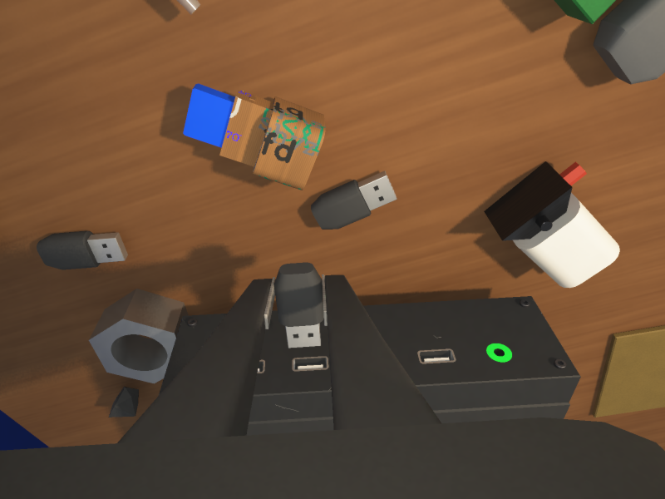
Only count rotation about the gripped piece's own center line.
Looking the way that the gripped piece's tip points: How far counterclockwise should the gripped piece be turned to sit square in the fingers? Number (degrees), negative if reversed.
0
